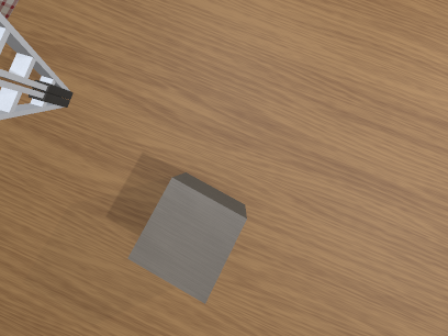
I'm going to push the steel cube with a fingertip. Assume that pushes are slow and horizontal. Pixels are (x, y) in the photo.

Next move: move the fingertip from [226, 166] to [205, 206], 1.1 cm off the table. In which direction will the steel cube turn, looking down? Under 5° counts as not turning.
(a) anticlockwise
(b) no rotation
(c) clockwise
b
